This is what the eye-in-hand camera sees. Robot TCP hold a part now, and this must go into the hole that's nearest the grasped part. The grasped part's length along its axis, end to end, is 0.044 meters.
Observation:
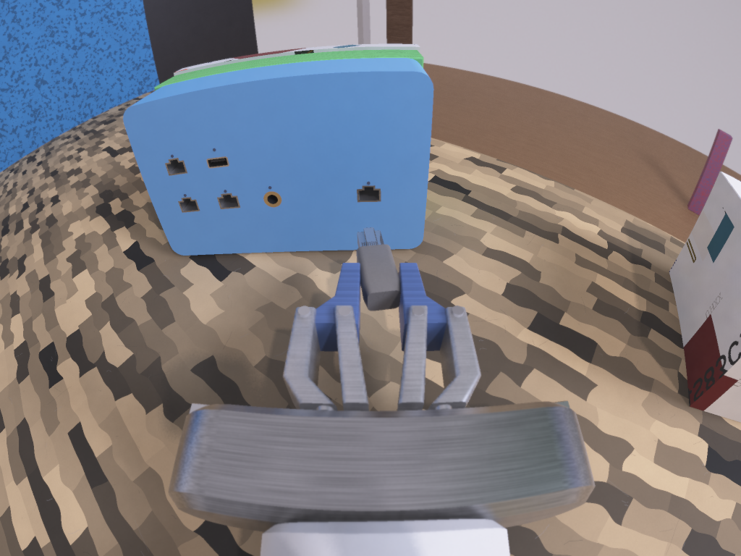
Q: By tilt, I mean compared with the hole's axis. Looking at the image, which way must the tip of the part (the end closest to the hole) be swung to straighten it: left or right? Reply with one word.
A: right

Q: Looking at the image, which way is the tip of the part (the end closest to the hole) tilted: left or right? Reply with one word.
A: left
